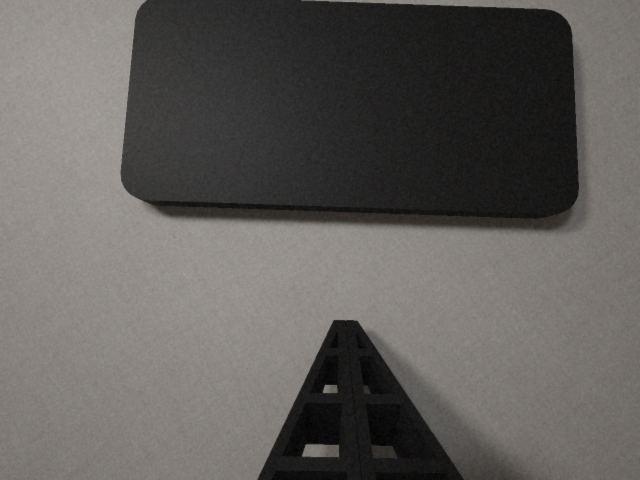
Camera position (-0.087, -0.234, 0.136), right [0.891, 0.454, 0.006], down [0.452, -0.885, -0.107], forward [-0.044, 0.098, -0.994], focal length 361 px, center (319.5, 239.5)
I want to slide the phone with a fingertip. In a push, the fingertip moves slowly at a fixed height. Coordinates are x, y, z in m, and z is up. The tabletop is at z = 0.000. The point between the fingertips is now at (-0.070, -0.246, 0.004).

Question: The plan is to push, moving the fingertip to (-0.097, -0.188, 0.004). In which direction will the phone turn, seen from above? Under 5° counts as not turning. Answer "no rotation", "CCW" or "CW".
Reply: no rotation

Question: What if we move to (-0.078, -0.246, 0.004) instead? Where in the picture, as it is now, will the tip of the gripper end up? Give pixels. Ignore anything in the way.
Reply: (325, 319)

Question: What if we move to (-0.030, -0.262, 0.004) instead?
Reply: (428, 422)
